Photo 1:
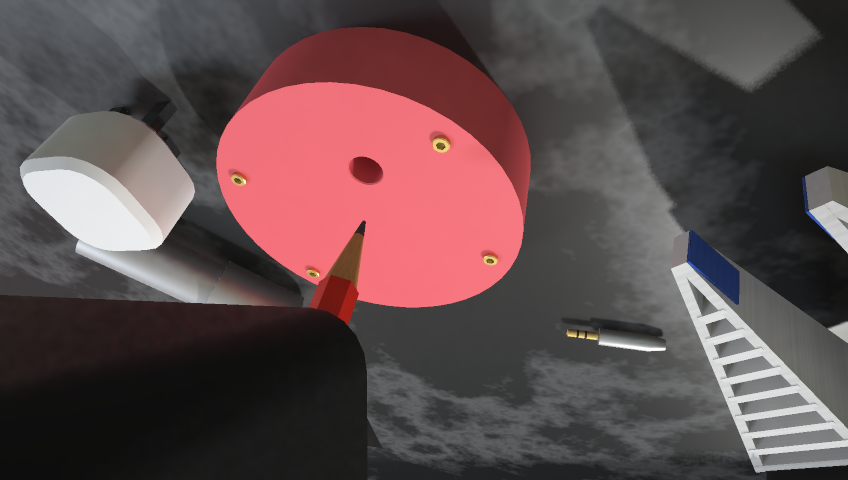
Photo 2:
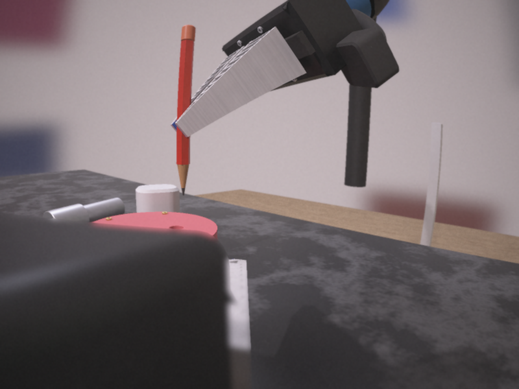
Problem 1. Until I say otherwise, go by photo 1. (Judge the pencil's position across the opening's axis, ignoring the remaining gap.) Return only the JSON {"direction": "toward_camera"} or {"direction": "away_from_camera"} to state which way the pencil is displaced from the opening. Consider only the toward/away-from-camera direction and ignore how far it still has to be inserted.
{"direction": "toward_camera"}

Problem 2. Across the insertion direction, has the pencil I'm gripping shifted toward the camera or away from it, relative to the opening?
It has shifted toward the camera.

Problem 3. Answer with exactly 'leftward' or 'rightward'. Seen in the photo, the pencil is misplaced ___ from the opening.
rightward
